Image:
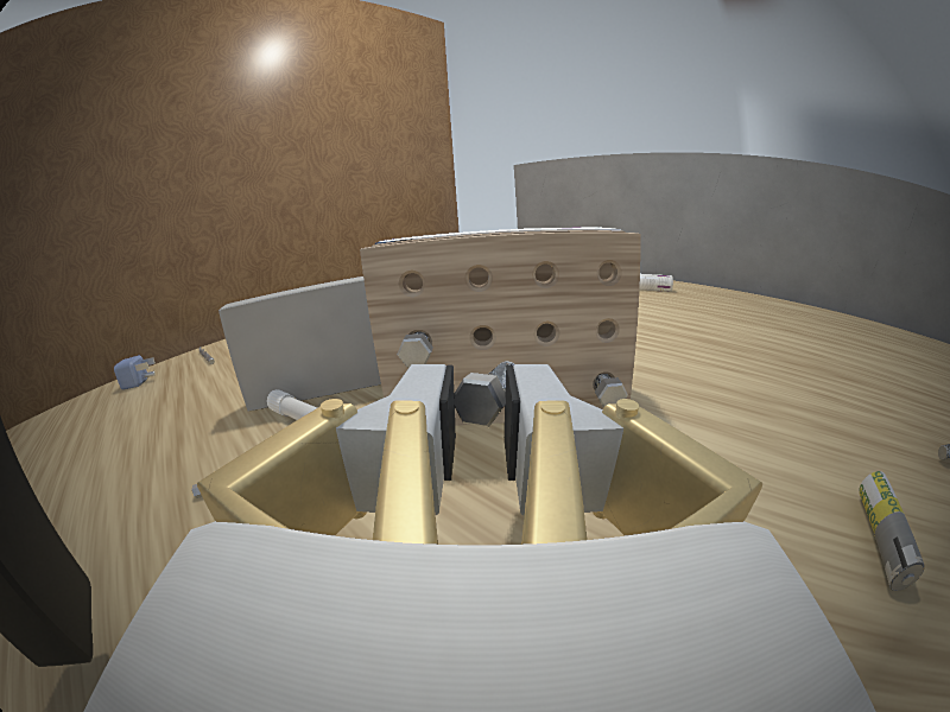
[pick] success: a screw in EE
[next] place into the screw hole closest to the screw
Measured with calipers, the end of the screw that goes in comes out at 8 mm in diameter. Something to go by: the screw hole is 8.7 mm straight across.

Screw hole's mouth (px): (482, 337)
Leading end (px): (508, 372)
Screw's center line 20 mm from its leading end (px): (490, 389)
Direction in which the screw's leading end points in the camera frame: [0.33, -0.22, 0.92]
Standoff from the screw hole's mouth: 38.3 mm
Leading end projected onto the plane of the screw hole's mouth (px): (501, 336)
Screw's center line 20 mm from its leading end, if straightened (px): (512, 400)
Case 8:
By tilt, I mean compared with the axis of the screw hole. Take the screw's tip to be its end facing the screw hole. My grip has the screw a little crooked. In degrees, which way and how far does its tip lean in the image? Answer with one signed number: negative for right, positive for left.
-18°
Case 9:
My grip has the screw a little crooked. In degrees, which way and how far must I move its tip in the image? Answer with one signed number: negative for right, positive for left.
18°
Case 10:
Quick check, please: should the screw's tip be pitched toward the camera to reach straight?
Yes
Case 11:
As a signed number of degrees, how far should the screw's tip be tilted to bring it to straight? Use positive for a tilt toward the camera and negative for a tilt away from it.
+11°
